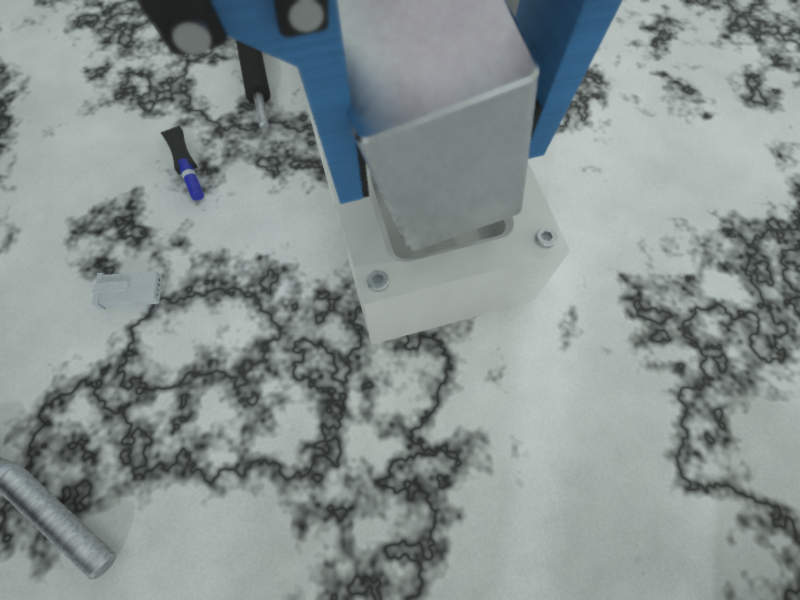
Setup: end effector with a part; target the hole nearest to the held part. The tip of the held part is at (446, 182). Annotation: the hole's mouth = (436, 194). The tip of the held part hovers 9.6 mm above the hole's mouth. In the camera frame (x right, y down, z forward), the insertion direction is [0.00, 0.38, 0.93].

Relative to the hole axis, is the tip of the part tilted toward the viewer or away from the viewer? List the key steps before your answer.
Tip at (446, 182)
50 mm back along its center line: (420, 45)
If it were straight, that would be at (472, 19)
The difference has a component of 25.5 px toward the viewer
At about 3.88 px/mm, that's 25.5 / 3.88 = 6.6 mm
Its upper end leans asin(6.6 / 50) = 8° that way, so its tip points away from the viewer
=> Away

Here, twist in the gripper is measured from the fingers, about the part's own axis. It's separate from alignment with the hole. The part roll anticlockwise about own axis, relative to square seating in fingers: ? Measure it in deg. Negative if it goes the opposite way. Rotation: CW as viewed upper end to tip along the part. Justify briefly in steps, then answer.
Across its tip, its midline runs from (393, 202) to (501, 163)
Square in the fingers, that would run from (393, 202) to (501, 163)
So it's rolled about 0°
=> 0

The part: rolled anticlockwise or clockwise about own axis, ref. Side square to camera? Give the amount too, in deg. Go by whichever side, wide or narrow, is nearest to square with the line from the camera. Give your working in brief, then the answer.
Across its tip, its midline runs from (393, 202) to (501, 163)
Square to the camera, that would run from (392, 195) to (503, 170)
So it's rolled about 8° anticlockwise
=> 8° anticlockwise

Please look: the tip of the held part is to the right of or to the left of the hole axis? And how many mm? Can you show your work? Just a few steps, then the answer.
Tip at (446, 182), hole at (436, 194)
Gap along the axis ≈ 9.6 mm
Pushed straight in, it lands at (443, 202)
Its miss has a component of 8.8 px to the right
Scale that way ≈ 3.3 px/mm
Offset = 8.8 / 3.3 = 2.7 mm
=> 2.7 mm right

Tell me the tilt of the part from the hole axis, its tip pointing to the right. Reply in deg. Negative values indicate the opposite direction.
10

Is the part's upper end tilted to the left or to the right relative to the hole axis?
Left

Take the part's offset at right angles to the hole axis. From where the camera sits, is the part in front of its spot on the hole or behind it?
in front

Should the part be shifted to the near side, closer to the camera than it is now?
No
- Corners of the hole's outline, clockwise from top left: (366, 162), (471, 138), (510, 229), (396, 258)
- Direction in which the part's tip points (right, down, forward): [0.19, 0.27, 0.94]
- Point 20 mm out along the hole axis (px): (441, 150)
